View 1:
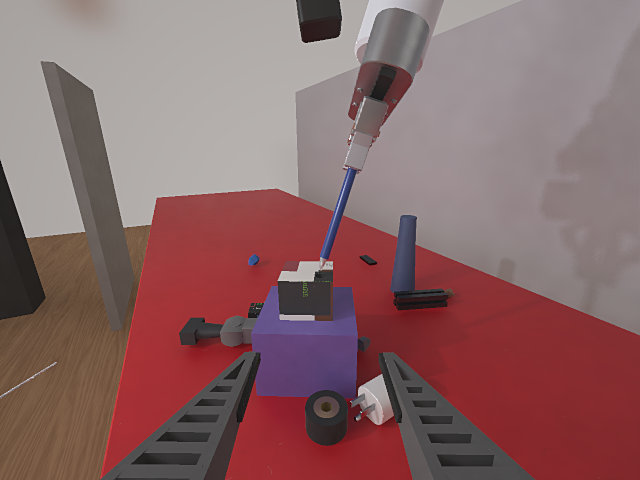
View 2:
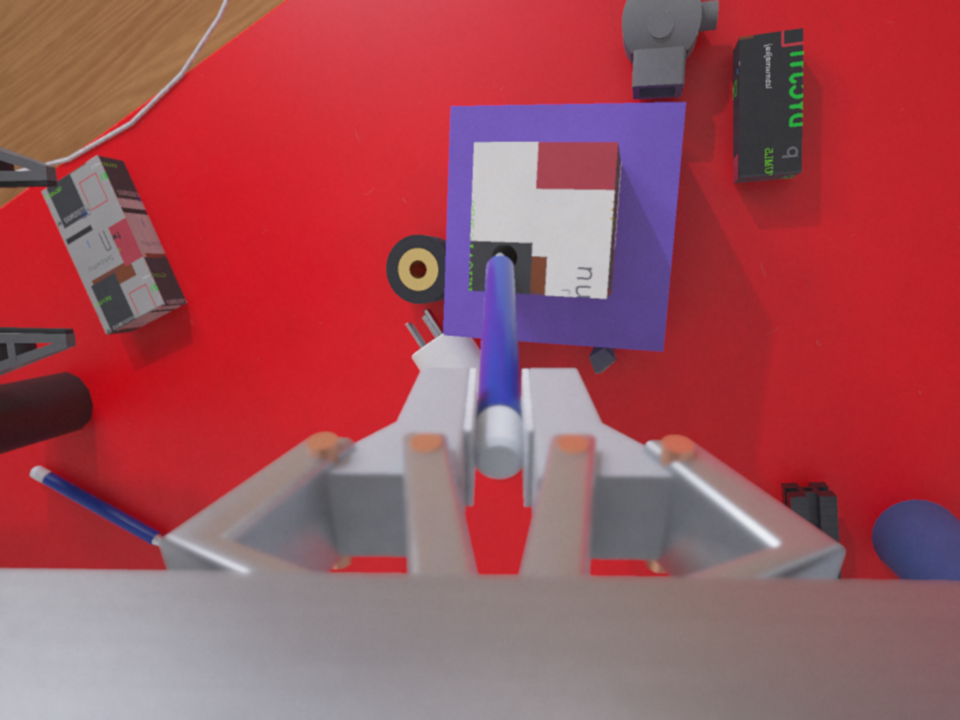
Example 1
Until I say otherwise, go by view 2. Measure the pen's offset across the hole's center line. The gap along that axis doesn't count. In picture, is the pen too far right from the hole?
No

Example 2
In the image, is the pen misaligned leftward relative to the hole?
Yes

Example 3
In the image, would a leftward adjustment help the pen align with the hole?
No

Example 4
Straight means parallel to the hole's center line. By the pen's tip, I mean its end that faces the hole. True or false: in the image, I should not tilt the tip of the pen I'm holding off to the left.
True

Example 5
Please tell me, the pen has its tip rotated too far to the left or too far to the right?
Too far to the left.

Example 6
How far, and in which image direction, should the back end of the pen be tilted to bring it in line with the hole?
12.0° to the left

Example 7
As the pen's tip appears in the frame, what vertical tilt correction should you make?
Tip tilted down

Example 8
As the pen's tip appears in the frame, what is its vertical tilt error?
Tip tilted up

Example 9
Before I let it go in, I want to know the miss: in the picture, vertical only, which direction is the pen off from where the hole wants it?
Up
